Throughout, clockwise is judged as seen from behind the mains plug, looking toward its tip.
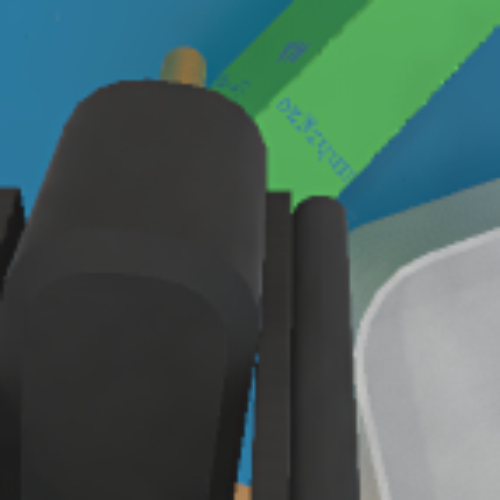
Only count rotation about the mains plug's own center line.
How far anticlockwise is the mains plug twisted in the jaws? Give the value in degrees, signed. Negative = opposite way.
-7
